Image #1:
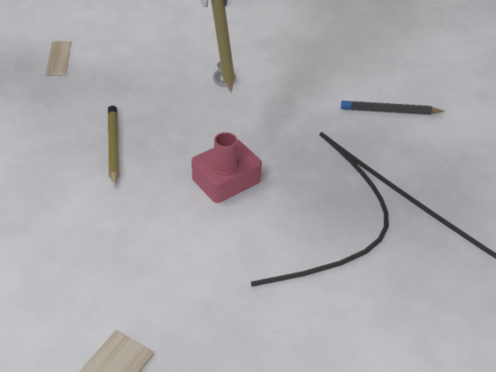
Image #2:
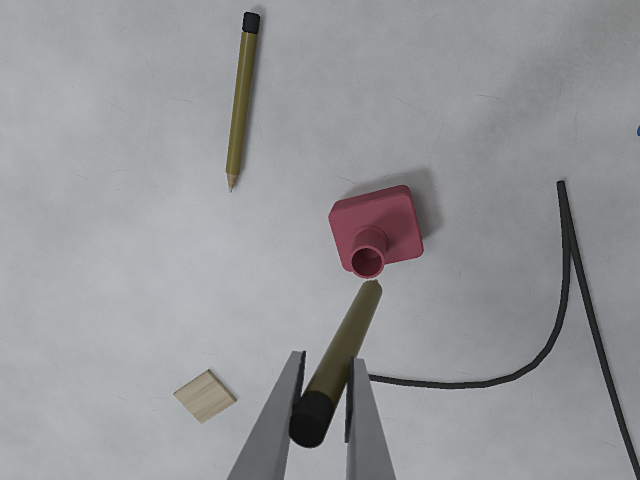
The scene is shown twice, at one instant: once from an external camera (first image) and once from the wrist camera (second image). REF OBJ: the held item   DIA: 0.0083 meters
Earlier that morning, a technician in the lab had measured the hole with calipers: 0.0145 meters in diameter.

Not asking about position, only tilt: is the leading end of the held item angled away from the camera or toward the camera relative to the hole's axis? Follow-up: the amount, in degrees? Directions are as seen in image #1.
1° toward
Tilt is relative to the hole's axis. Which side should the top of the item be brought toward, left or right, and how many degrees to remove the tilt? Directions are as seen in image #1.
Right, 8°
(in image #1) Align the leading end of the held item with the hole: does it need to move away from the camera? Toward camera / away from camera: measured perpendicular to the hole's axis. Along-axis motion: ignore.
no
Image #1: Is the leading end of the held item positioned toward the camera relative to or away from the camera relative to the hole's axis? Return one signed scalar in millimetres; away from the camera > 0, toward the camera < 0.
8
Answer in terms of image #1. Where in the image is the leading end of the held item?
[231, 93]
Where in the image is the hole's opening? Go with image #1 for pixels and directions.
[225, 139]
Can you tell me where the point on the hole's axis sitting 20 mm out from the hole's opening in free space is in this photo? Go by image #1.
[226, 118]
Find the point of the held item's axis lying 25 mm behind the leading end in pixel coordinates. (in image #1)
[226, 63]
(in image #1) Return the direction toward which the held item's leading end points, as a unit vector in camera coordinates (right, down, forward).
[0.10, 0.72, 0.69]
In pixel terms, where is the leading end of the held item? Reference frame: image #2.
[376, 279]
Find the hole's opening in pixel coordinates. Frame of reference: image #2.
[366, 262]
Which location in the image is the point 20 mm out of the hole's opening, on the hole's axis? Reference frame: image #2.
[364, 279]
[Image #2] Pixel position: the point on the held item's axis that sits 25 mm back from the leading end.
[365, 303]
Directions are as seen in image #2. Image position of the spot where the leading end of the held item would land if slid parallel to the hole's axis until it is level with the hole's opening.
[379, 249]
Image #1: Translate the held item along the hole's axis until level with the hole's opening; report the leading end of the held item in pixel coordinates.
[230, 132]
